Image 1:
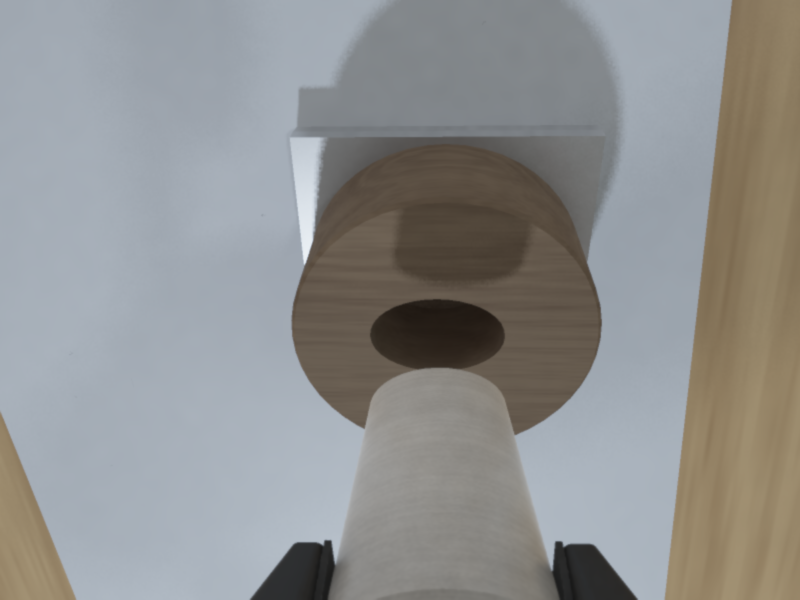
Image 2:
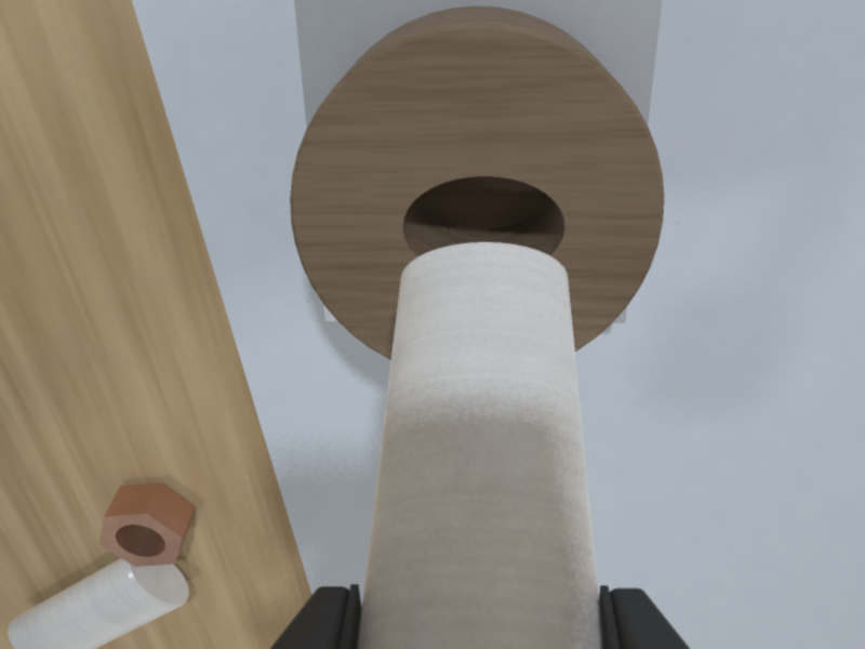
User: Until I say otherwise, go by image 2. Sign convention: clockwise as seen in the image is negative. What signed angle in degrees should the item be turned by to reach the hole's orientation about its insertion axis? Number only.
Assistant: -1.7
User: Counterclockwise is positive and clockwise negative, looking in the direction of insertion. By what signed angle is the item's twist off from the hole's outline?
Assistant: +1.7°
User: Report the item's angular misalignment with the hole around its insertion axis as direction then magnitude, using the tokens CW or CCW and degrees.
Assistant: CCW 1.7
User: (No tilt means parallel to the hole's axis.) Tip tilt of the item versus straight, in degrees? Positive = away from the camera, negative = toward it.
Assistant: -19.5°
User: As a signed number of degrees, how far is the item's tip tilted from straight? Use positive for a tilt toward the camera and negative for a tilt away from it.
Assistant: +19.5°
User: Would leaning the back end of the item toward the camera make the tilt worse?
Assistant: No
